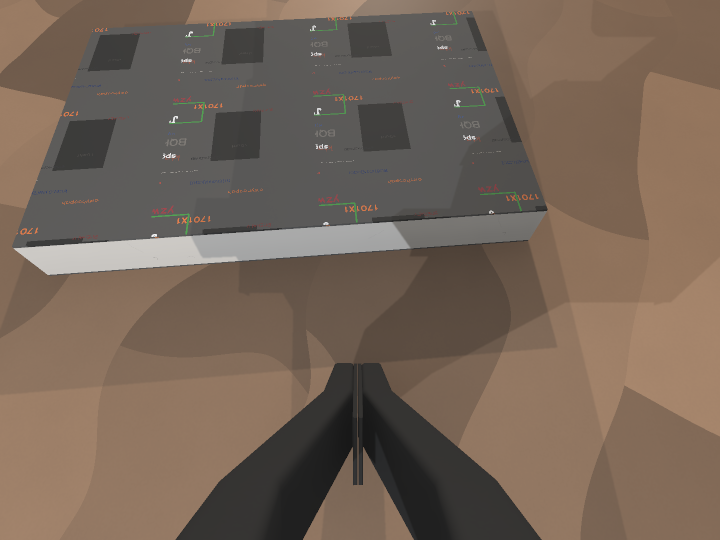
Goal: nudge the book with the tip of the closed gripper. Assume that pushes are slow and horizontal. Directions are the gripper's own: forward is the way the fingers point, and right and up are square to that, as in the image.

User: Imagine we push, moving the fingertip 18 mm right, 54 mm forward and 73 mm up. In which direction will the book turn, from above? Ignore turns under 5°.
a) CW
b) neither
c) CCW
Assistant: c

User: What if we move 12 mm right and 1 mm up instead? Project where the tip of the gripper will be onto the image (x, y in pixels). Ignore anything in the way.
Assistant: (395, 386)

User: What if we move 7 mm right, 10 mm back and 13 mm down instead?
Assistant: (380, 442)

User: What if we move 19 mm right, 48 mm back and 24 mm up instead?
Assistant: (448, 370)
